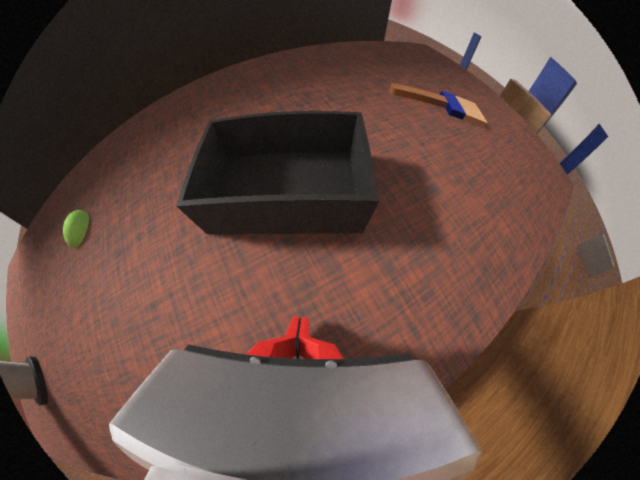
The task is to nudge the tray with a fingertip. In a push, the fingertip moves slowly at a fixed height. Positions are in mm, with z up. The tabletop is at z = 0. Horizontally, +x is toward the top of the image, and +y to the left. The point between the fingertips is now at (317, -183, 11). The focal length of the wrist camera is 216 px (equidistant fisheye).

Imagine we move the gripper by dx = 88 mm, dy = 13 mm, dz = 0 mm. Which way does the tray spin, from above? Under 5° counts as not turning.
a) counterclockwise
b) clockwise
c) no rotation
c
